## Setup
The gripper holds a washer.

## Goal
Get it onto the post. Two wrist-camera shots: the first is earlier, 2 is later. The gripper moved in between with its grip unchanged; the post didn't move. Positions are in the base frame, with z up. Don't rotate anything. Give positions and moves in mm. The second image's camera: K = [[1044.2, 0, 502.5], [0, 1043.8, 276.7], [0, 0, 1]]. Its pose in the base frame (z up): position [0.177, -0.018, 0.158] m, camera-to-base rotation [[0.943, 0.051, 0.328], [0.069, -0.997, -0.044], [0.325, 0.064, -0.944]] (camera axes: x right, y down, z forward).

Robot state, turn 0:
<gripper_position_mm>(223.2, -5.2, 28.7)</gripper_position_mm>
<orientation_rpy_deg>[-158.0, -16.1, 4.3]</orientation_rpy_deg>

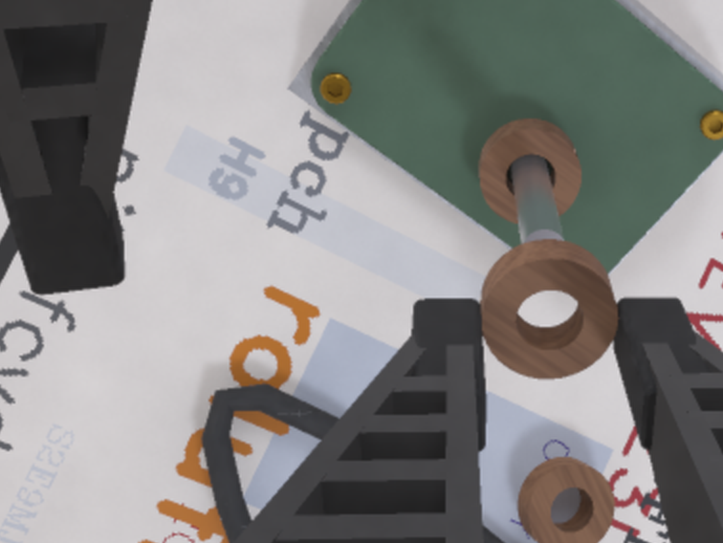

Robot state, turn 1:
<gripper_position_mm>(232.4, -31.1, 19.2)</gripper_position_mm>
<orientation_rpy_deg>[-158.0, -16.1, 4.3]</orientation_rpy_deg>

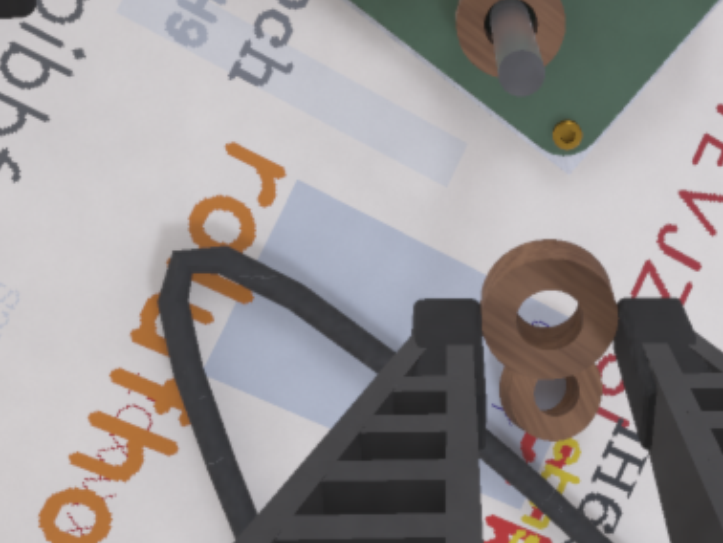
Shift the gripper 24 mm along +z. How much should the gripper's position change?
(0.0, 0.0, 24.0)
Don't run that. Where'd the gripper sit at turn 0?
(223.2, -5.2, 28.7)
